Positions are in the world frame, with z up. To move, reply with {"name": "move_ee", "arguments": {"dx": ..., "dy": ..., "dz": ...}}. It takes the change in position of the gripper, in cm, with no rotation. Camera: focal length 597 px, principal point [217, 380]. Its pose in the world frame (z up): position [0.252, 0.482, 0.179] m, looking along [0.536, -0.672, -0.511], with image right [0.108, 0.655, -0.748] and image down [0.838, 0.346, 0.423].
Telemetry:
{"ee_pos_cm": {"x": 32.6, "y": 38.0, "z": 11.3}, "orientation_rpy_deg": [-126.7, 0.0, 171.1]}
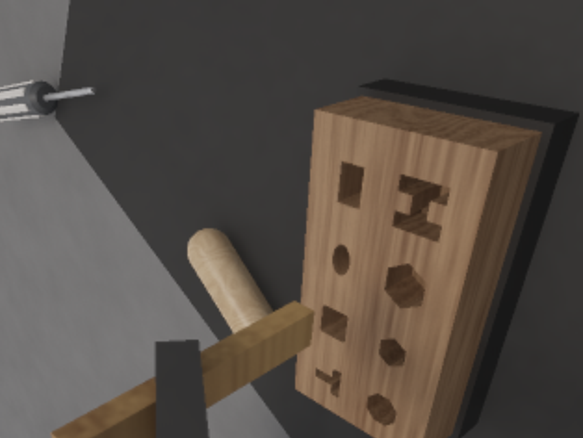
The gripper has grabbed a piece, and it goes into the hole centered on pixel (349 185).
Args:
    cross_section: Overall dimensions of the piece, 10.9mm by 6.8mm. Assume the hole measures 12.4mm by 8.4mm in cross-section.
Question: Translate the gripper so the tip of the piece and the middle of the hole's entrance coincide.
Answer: {"name": "move_ee", "arguments": {"dx": -2.4, "dy": -1.7, "dz": -4.0}}
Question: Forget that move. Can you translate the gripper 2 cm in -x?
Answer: {"name": "move_ee", "arguments": {"dx": -2.0, "dy": 0.0, "dz": 0.0}}
